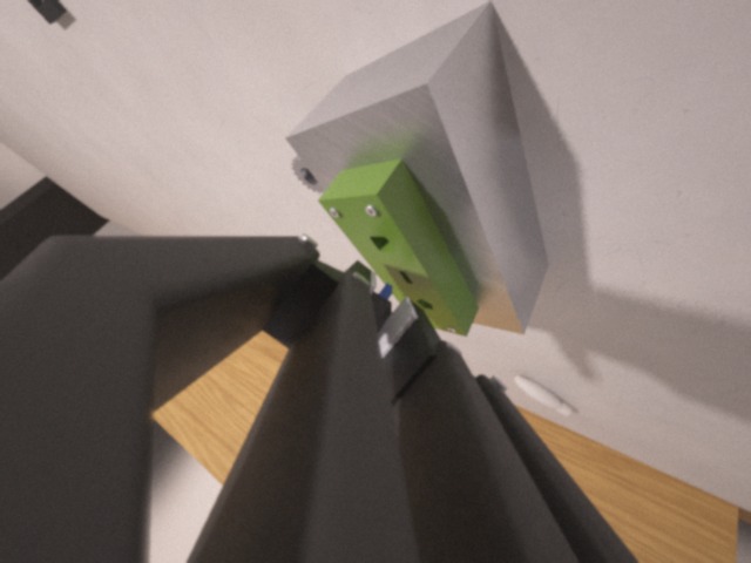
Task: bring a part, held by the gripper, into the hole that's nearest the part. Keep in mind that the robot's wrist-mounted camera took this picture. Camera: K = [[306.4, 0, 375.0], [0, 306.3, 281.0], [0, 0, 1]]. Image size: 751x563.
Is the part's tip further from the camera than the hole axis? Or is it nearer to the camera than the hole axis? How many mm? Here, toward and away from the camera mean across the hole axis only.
Nearer, 0.8 mm
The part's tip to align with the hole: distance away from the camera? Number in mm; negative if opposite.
0.8
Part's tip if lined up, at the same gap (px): (397, 293)
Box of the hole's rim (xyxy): [398, 270, 413, 284]
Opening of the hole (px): (405, 277)
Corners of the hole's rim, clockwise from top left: (398, 270), (404, 271), (413, 284), (406, 283)
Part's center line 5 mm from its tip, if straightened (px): (383, 298)
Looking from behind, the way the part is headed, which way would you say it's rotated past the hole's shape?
Clockwise.
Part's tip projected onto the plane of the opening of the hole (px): (398, 272)
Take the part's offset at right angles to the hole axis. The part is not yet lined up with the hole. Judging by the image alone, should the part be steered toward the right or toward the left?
Toward the right
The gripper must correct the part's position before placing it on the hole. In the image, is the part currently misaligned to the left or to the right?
To the left
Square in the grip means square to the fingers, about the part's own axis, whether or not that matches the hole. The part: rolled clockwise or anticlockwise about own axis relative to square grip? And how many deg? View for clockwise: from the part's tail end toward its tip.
Hard to tell from this view: somewhere between 12° anticlockwise and 41° anticlockwise. A closer look or another angle would help.
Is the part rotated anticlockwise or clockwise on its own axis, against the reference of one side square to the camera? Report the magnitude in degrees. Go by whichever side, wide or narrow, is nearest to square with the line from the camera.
Can't tell exactly from this view: probably between 2° clockwise and 27° anticlockwise. I'd look again from closer, or from another side.
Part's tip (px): (389, 287)
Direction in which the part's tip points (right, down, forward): [0.57, -0.76, 0.32]
